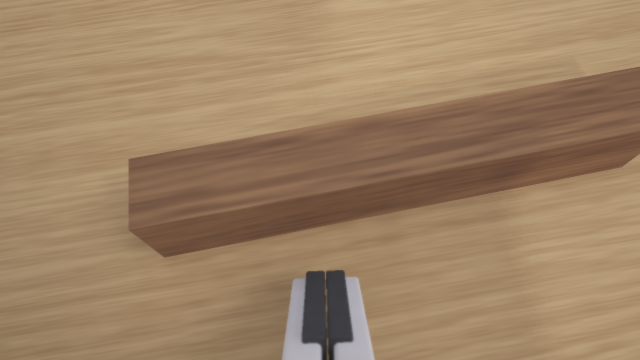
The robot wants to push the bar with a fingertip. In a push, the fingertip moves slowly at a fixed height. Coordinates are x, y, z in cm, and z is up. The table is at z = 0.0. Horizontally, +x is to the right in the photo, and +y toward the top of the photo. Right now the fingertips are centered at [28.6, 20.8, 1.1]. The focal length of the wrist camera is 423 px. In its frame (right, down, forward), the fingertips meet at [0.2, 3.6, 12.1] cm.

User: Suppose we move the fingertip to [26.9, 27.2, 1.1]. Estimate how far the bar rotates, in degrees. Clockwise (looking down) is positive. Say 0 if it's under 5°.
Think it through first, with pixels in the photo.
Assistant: The push goes from [326, 304] to [277, 116].
In the photo, it goes mostly up.
The center of mass is at [398, 163]. Projected to the push's height, it's at [397, 167].
The push's line passes left of the center of mass.
Pushing up, left of the center of mass, turns it clockwise.
Answer: 32

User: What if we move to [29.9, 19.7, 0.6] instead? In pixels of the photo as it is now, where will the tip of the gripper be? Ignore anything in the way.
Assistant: [372, 348]

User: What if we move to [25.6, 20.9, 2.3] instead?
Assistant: [213, 292]
